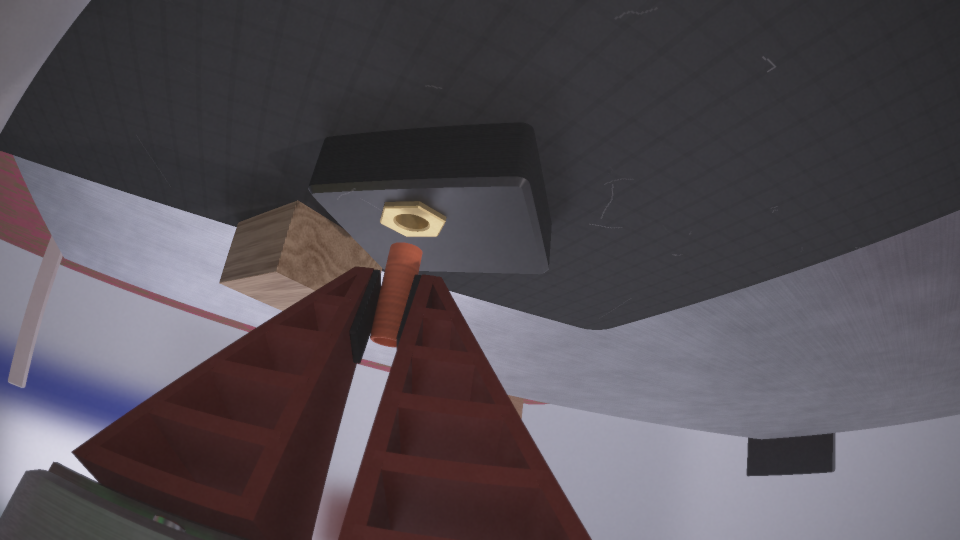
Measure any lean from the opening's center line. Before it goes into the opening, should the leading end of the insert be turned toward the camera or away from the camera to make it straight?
toward
